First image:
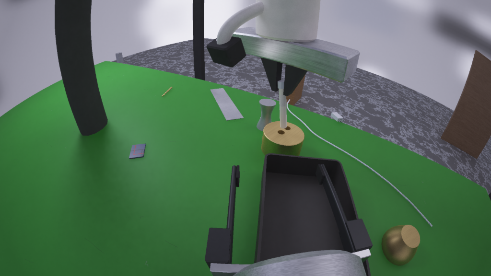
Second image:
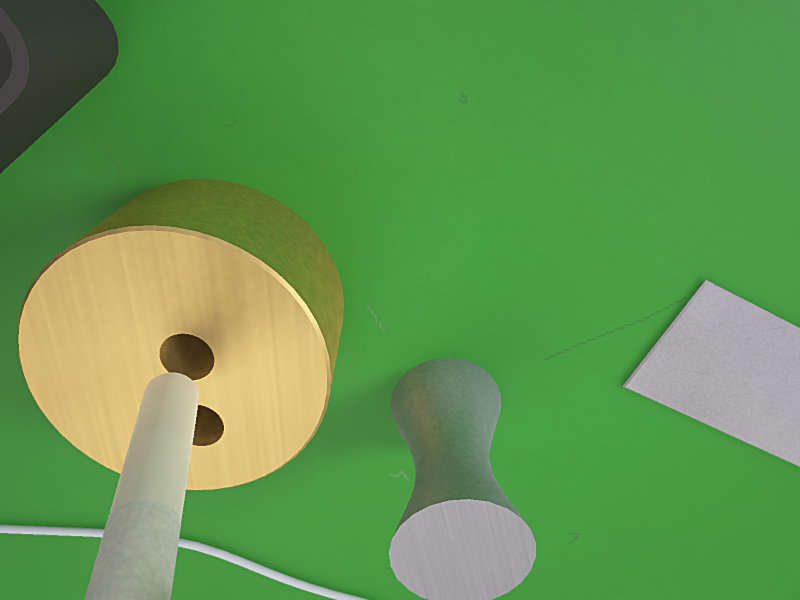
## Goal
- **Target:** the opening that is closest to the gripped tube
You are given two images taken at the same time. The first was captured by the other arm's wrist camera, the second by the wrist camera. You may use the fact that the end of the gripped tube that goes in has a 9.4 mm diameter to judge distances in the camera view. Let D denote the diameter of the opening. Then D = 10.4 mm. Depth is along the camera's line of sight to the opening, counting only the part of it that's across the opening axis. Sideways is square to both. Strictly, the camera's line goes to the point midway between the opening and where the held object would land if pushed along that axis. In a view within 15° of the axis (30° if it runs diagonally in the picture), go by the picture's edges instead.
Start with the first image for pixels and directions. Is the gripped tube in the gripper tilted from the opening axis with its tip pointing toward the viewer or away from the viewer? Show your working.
If it were straight, the gripped tube would be seen about 58° from end-on
It's seen about 64° from end-on
Its rear end leans 64 - 58 = 6° away from the viewer, so its tip points toward the viewer
So: toward
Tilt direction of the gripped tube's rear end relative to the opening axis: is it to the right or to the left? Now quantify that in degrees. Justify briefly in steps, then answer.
Tip at (283, 127)
50 mm back along its center line: (282, 92)
If it were straight, that would be at (289, 94)
The difference has a component of 6.9 px to the left
At about 0.77 px/mm, that's 6.9 / 0.77 = 9.0 mm
Its rear end leans asin(9.0 / 50) = 10° that way, so its tip points to the right
So: left, 10°
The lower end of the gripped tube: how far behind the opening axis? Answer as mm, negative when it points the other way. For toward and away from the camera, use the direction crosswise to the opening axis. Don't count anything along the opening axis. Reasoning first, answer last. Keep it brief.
The first image: tip at (283, 127), opening at (281, 132)
The second image: tip at (172, 392), opening at (186, 357)
Let g be the gap along the axis, d the offset away from the first image's camera, and s the offset to the right in the first image
s ≈ 1.8 mm
In the first image it looks 7.6 mm out along the axis: 0.83 g + 0.55 d = 7.6
In the second image it looks 1.0 mm across the axis (right is positive): 0.88 d - 0.47 s = 1.0
Solving: g = 7.8 mm, d = 2.1 mm
So: 2.1
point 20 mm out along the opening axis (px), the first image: (283, 120)
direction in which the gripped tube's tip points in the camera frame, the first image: [0.09, 0.87, 0.48]
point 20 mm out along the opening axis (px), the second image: (148, 421)
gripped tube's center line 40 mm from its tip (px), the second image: (134, 572)
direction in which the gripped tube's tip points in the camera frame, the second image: [-0.20, -0.43, 0.88]
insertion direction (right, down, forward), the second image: [0.00, -0.44, 0.90]
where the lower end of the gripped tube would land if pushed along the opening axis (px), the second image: (185, 369)
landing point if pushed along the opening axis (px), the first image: (282, 131)
